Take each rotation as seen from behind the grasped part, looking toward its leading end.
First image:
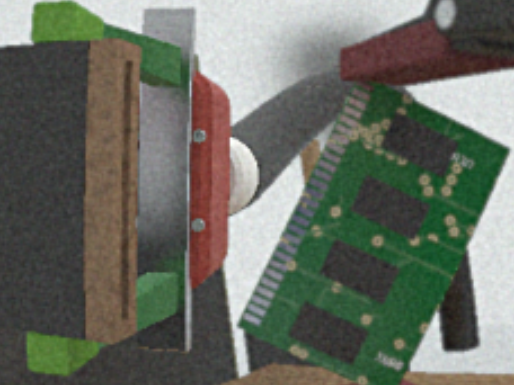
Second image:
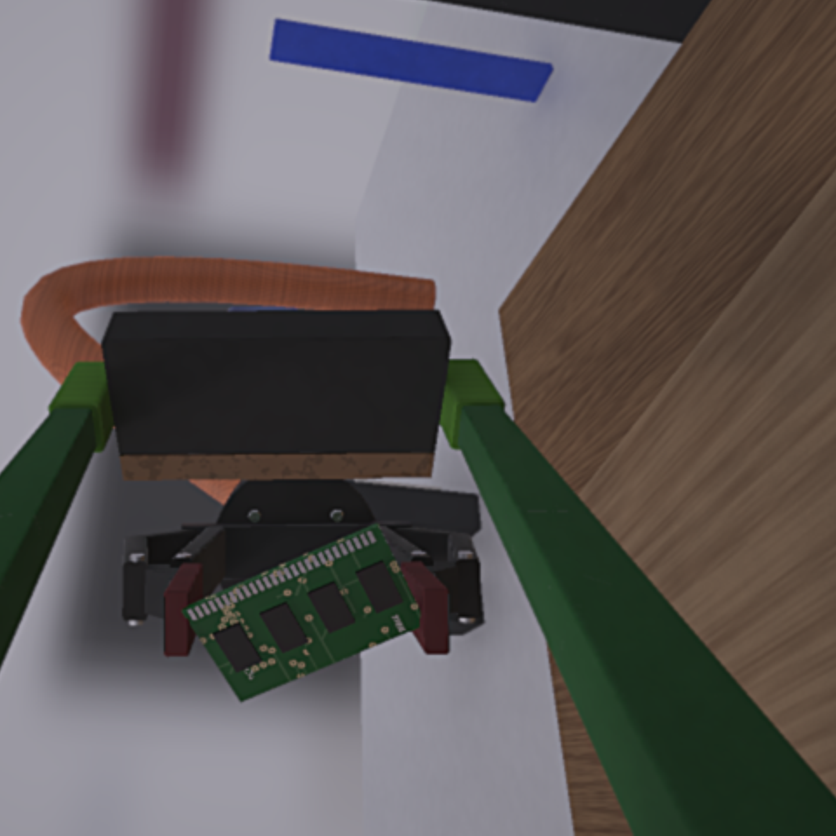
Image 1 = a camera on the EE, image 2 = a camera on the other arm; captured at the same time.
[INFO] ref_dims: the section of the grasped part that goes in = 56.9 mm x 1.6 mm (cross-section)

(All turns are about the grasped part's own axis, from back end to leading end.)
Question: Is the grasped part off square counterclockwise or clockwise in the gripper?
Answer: Clockwise
